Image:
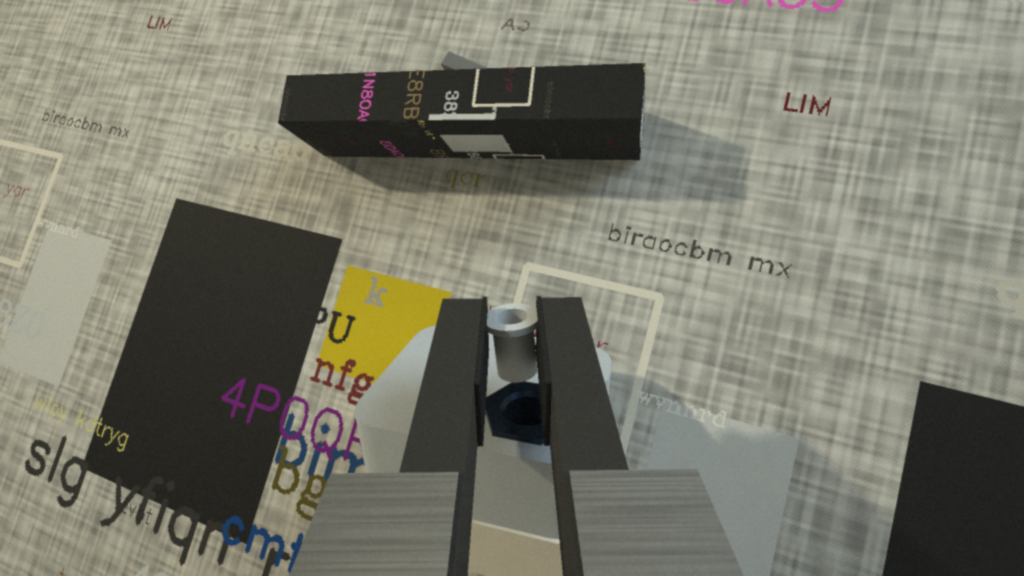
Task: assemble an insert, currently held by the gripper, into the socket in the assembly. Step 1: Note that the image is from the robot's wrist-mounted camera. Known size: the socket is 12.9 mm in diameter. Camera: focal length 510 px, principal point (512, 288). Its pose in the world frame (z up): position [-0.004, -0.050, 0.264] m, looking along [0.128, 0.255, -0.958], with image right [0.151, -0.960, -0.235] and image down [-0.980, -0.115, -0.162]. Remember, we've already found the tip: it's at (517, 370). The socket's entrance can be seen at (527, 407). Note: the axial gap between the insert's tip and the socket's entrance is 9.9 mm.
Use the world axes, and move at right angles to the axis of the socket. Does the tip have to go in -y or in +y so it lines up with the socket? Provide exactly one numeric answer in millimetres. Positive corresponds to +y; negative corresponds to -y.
-4

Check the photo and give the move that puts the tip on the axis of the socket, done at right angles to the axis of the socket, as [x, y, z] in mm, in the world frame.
[-1.8, -3.8, 2.6]

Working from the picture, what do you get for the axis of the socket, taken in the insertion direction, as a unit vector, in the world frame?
[-0.82, 0.00, -0.57]

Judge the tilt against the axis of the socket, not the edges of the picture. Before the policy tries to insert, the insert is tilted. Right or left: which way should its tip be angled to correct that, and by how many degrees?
Left, 5 degrees

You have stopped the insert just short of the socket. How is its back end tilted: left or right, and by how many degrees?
Left, 5°

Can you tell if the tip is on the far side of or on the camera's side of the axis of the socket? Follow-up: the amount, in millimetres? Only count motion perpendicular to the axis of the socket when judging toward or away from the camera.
4 mm to the far side

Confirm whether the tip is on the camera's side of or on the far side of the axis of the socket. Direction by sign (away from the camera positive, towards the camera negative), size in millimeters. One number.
+4
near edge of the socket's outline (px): (527, 422)
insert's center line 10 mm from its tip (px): (514, 340)
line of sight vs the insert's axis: 56°
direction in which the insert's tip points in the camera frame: [0.09, 0.90, 0.42]
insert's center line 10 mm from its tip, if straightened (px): (517, 340)
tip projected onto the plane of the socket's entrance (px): (517, 398)
